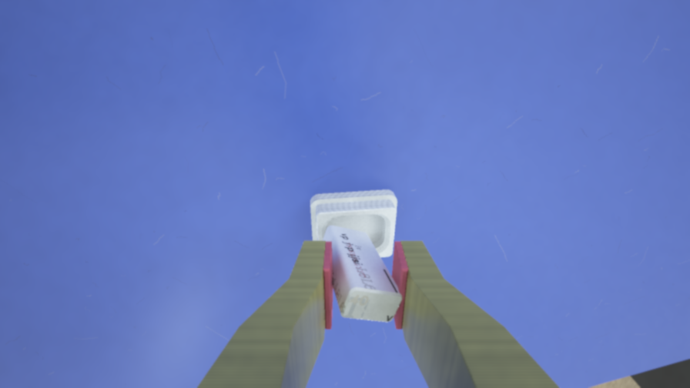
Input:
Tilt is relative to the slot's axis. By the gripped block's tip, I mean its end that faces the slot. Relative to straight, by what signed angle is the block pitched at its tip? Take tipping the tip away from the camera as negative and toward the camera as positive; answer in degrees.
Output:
-7°

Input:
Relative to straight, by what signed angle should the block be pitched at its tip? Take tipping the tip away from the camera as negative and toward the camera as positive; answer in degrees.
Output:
+7°

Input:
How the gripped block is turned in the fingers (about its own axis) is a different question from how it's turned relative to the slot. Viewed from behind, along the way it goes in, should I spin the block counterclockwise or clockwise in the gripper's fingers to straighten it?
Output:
counterclockwise

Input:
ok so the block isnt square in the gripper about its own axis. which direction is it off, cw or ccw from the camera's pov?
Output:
cw

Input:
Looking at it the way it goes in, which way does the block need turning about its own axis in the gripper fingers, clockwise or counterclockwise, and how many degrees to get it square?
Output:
19° counterclockwise

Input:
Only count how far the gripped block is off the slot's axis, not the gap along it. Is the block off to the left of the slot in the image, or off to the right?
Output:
It's off to the left.

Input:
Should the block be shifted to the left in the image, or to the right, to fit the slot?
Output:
It should be shifted to the right.

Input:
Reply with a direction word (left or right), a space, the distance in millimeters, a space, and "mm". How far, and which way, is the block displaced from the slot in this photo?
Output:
left 5.3 mm

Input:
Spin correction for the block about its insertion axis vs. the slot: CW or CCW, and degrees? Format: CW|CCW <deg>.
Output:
CCW 21

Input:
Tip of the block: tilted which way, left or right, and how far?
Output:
7° to the left

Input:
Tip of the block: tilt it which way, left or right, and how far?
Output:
7° to the right

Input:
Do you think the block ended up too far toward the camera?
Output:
Yes
